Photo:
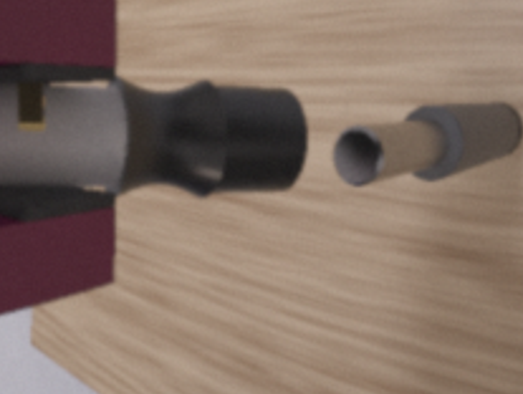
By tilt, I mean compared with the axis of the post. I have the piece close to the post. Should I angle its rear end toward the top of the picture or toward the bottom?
Bottom

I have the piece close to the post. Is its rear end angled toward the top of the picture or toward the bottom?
Top

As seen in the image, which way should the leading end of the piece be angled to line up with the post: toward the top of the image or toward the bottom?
top

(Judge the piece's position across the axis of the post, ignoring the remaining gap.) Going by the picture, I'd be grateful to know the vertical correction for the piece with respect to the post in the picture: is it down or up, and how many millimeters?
Down, 4.2 mm

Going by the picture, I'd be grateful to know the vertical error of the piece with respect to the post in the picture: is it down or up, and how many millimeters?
Up, 4.2 mm

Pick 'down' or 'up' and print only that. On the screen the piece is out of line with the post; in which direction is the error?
up

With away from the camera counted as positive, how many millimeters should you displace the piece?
-4.7 mm

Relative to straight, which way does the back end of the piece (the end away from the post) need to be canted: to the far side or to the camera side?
Camera side
